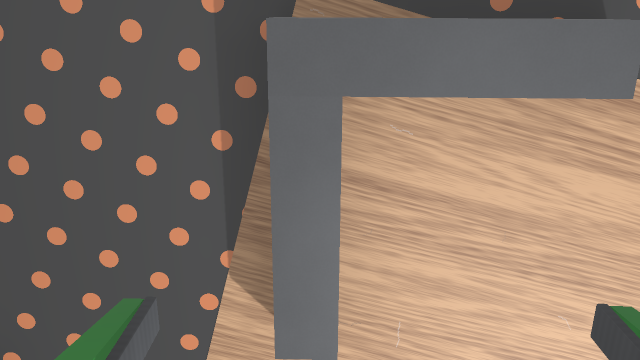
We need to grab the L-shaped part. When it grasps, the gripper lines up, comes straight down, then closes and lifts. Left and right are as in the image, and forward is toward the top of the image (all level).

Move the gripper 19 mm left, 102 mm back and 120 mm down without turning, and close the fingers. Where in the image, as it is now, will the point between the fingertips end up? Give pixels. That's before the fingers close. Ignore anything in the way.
(309, 358)

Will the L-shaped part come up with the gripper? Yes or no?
No

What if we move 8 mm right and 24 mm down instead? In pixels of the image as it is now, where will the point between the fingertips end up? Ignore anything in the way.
(399, 265)
